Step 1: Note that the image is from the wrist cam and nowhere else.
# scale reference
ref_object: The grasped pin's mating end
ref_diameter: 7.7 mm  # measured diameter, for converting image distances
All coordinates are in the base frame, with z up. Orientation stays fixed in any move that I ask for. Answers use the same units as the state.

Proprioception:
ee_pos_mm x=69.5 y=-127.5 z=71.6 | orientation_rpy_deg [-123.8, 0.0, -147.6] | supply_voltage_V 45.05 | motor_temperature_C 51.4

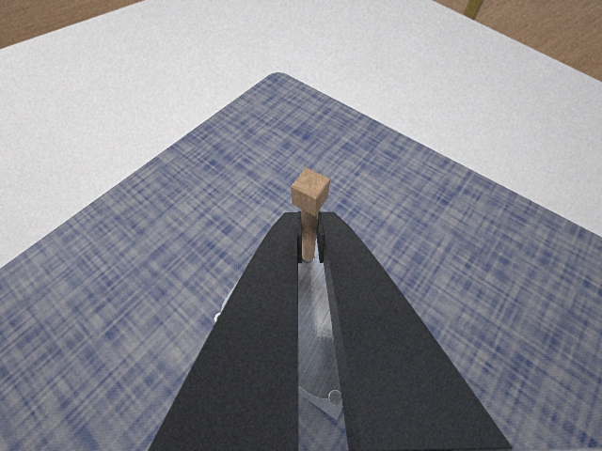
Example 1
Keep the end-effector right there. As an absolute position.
x=69.5 y=-127.5 z=71.6
